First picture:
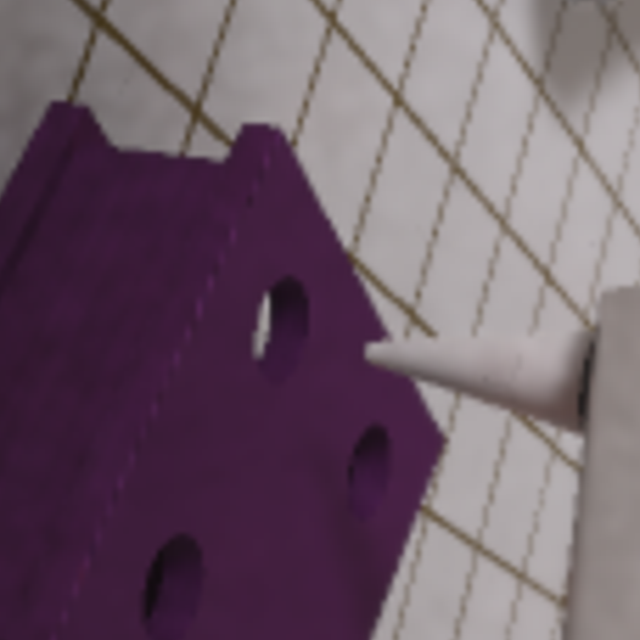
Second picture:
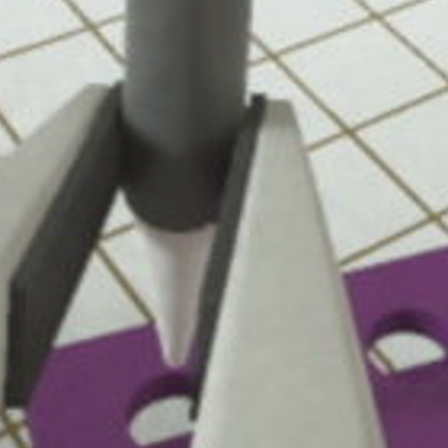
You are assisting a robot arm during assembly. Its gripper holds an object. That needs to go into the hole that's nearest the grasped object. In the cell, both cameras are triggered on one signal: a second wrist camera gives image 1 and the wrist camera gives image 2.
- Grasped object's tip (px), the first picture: (370, 352)
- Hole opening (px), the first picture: (283, 330)
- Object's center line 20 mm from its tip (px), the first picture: (561, 379)
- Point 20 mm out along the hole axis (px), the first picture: (462, 359)
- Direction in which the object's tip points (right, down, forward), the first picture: [-0.96, -0.13, 0.24]
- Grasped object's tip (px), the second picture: (175, 359)
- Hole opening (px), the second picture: (175, 412)
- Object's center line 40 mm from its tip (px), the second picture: (186, 67)
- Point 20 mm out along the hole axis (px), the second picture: (179, 290)
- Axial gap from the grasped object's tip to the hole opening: 10.5 mm
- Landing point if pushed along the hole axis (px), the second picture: (173, 421)
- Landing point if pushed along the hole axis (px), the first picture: (277, 336)

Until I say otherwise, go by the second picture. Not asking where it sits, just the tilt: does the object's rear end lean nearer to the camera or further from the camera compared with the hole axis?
Further

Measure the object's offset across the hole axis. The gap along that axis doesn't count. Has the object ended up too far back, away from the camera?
No

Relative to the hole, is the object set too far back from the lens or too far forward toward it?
Too far forward toward the lens, 1.2 mm.

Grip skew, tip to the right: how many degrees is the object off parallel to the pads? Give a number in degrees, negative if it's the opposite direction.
-0.2

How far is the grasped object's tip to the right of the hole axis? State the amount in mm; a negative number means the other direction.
-0.2
